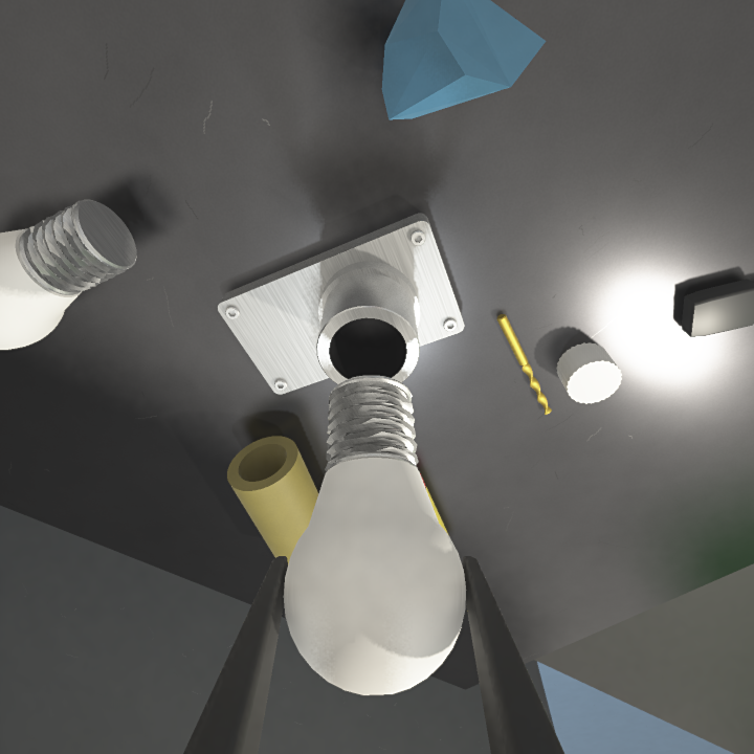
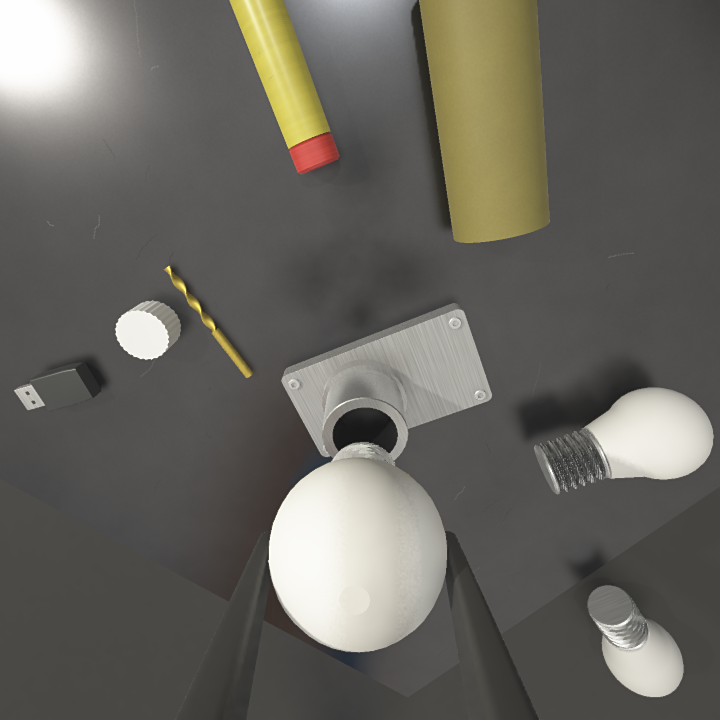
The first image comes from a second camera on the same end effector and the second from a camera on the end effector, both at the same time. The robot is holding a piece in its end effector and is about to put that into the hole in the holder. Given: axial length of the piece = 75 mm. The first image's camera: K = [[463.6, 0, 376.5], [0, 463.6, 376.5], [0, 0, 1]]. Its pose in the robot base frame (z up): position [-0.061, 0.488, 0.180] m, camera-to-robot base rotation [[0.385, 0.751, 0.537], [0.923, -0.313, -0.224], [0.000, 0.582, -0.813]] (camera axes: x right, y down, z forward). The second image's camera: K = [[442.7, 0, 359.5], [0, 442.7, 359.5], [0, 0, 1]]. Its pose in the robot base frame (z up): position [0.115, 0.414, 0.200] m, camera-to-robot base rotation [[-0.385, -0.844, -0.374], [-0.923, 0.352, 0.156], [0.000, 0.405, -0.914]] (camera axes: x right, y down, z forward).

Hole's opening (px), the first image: (368, 352)
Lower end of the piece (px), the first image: (370, 397)
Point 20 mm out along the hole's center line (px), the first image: (367, 387)
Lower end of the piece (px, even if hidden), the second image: (362, 475)
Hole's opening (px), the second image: (365, 435)
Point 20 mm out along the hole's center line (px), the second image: (365, 465)
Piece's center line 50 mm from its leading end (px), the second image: (358, 540)
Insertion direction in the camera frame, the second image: [0.00, -0.41, 0.91]
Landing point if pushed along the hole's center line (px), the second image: (362, 436)
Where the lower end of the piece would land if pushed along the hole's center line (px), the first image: (371, 352)
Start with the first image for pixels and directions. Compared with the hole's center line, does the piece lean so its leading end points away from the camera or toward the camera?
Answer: Toward
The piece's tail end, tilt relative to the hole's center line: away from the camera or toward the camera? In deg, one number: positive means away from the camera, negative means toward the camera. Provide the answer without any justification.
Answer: 20
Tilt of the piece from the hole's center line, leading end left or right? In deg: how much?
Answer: Left, 2°
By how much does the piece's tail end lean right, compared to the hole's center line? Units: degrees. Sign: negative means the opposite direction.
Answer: 2
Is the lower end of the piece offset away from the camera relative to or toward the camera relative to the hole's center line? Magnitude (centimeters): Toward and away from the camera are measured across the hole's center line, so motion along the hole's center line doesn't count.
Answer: Toward, 0.02 cm
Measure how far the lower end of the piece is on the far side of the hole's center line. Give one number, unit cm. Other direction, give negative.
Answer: -0.02
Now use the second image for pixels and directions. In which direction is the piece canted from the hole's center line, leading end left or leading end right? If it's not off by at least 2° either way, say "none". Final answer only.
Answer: none
